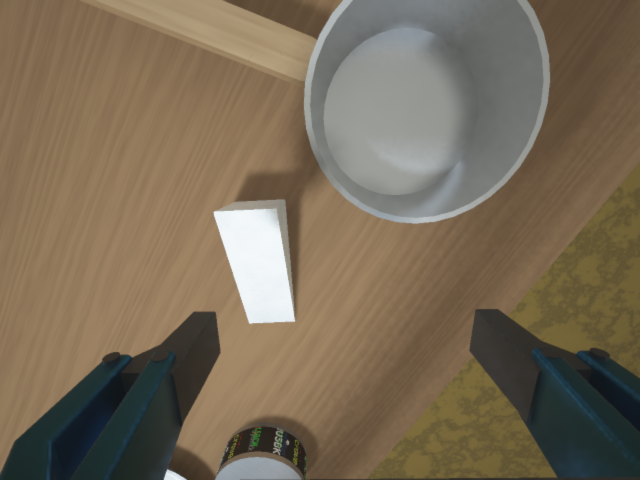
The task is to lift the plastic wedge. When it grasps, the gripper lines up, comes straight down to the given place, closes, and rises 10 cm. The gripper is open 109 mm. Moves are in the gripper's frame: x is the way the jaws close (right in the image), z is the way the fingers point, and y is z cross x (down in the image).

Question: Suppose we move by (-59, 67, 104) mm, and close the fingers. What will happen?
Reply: The fingers miss it, and close on air.
